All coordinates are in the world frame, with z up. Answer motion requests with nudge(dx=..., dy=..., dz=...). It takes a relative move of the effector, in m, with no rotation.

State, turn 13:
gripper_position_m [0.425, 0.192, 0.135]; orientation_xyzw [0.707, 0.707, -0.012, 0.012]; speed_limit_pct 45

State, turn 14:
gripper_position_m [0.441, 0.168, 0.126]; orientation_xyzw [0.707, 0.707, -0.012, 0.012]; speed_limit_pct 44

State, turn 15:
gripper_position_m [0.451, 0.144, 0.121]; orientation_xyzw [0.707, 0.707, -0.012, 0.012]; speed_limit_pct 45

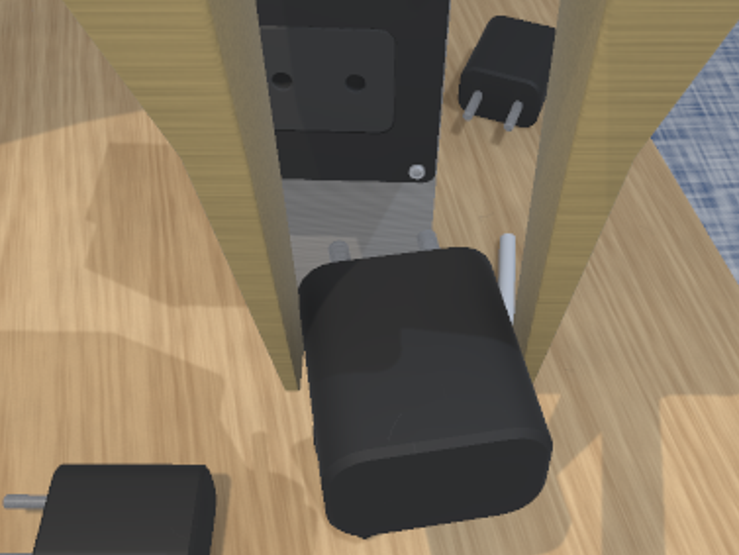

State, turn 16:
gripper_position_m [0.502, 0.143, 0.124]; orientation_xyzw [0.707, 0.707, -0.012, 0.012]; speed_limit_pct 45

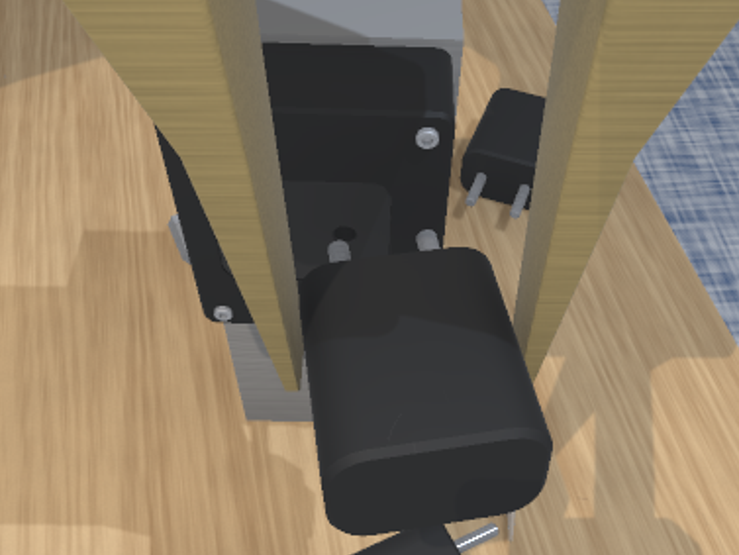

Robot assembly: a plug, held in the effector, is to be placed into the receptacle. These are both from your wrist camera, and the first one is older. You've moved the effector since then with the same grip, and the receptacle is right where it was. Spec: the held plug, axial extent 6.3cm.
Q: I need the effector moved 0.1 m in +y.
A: nudge(dx=0.000, dy=0.100, dz=0.000)
